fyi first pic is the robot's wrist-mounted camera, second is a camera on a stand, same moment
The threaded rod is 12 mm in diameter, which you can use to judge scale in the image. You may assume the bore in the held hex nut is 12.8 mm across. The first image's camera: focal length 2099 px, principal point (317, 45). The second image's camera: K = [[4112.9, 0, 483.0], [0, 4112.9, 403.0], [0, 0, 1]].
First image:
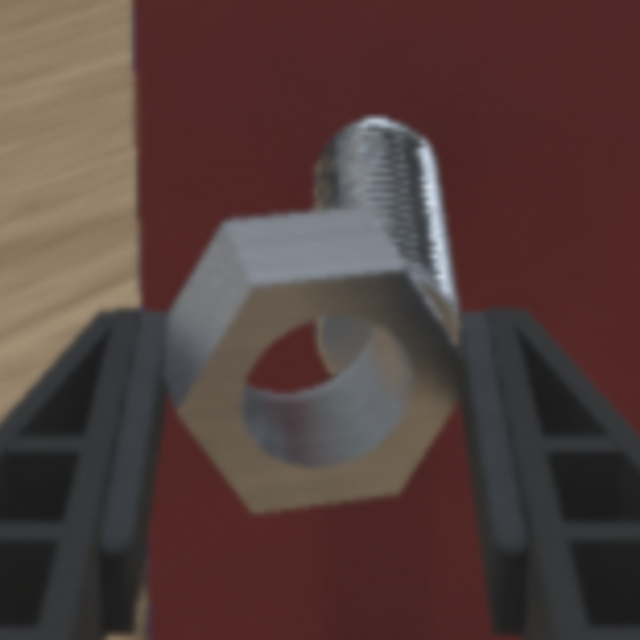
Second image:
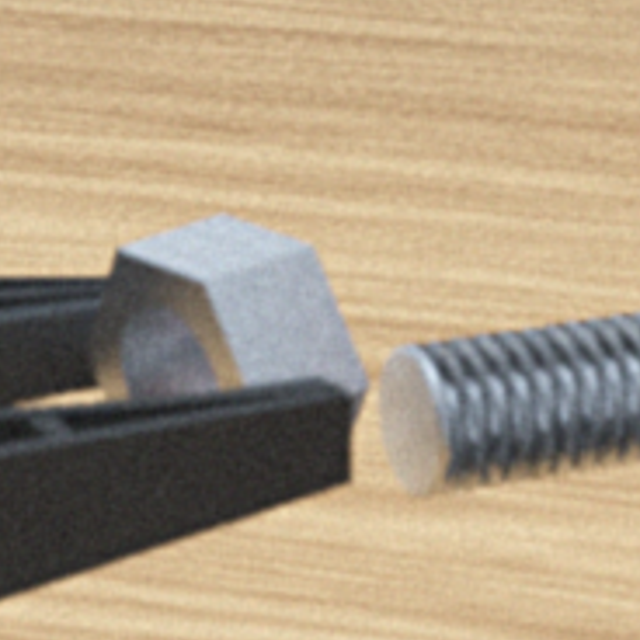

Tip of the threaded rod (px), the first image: (388, 335)
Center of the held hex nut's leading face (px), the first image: (295, 322)
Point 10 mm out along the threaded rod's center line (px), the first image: (393, 393)
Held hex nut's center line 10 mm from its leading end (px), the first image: (327, 391)
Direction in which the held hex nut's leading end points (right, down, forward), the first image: [-0.24, -0.39, 0.89]
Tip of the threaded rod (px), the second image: (408, 422)
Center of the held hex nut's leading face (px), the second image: (281, 349)
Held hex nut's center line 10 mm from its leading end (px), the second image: (173, 387)
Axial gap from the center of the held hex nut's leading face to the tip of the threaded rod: 7.0 mm
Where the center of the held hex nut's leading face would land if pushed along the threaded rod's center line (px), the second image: (366, 337)
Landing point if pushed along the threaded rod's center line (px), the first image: (296, 284)
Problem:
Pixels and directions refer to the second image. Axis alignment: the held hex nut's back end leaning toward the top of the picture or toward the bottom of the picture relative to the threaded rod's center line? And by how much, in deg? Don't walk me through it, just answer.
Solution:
Down, 9.4°
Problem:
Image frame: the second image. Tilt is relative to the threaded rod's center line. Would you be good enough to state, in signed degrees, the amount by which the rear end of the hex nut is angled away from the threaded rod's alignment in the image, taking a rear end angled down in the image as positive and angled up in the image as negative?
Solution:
+9.4°
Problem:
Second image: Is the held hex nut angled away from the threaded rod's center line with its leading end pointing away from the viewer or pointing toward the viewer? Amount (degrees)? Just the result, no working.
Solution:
Away, 11.4°
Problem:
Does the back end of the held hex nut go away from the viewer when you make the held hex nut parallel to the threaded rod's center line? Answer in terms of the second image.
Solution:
Yes
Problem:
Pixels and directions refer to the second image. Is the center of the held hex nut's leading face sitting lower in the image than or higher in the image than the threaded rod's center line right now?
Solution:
Higher
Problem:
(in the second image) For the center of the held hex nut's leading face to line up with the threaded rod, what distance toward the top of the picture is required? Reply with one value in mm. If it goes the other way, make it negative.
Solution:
-6.8
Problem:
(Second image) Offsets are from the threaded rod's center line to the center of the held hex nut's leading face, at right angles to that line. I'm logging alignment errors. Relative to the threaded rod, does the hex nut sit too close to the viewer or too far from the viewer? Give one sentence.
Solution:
It sits too far from the viewer.
